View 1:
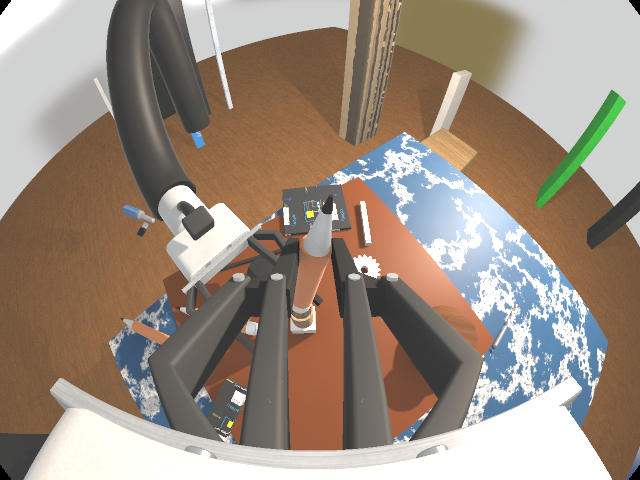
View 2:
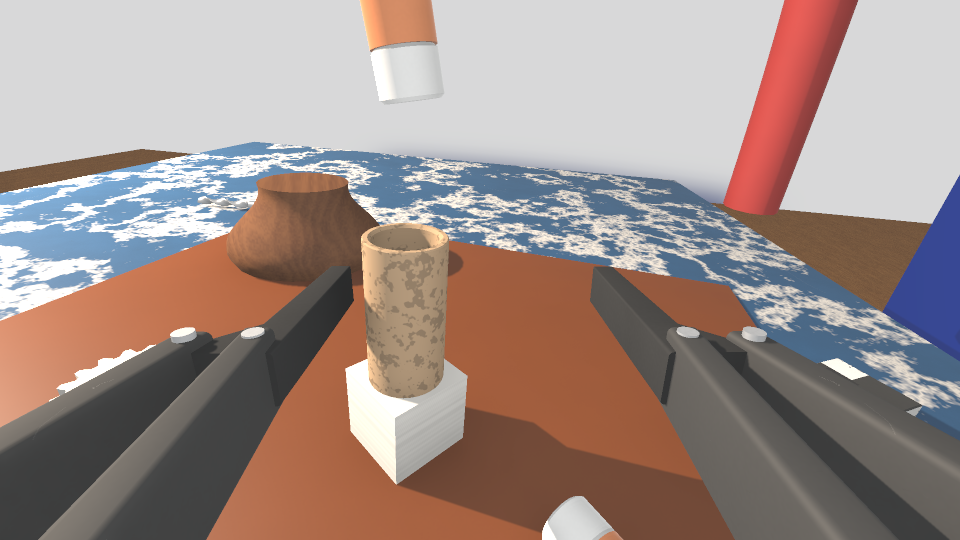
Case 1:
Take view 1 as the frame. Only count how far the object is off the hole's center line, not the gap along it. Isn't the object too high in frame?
No

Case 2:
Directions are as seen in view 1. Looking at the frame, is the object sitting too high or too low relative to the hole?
Too low

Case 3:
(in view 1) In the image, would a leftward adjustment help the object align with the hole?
Yes

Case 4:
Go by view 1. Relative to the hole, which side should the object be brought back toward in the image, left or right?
Left

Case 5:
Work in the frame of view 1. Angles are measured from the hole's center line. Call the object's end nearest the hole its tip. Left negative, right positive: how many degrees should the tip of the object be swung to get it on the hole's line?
9°

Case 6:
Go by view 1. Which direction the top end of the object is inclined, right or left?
It is inclined to the right.

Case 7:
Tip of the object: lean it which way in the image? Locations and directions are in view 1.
Right

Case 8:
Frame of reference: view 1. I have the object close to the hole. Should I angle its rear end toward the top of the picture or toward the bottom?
Bottom

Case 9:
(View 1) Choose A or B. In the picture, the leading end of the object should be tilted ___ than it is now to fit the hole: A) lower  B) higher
B
